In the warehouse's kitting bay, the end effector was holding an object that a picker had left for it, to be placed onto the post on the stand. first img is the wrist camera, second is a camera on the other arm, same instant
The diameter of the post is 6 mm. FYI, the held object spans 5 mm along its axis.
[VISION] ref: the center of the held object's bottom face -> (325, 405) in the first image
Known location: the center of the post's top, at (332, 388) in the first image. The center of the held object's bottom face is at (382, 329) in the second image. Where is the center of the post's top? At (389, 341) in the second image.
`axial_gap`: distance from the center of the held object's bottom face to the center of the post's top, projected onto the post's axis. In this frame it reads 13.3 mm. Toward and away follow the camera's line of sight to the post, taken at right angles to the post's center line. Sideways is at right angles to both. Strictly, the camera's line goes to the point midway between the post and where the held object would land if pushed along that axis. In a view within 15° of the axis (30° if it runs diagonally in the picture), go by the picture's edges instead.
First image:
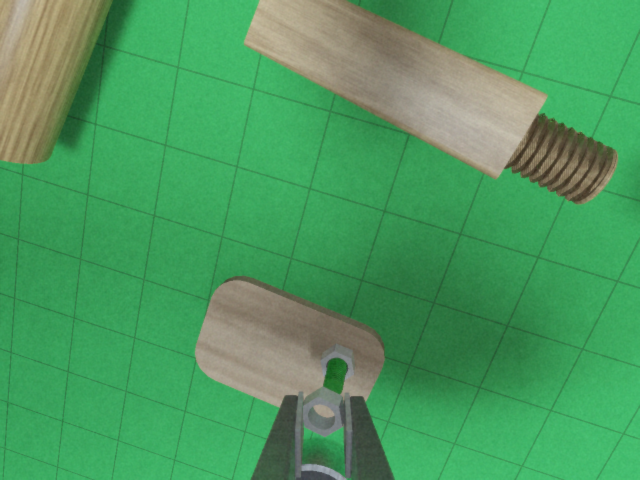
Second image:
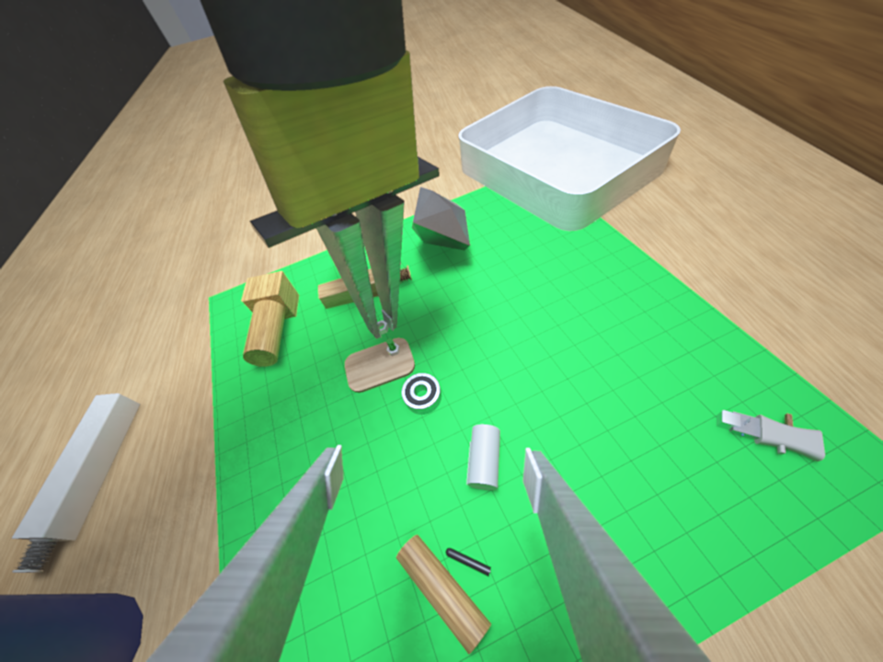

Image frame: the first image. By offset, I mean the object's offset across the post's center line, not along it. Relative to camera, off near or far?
Near
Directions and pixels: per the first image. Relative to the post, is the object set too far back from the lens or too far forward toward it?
Too far forward toward the lens, 3.8 mm.
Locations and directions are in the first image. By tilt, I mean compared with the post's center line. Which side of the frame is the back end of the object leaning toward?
Left
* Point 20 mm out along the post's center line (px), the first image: (322, 436)
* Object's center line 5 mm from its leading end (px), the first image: (321, 416)
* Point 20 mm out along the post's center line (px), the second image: (383, 327)
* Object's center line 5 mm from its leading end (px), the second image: (380, 325)
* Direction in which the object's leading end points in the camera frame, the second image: [0.24, 0.55, 0.80]
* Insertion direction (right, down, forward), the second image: [0.15, 0.57, 0.81]
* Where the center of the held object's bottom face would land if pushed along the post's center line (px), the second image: (386, 338)
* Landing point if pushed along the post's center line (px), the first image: (332, 376)
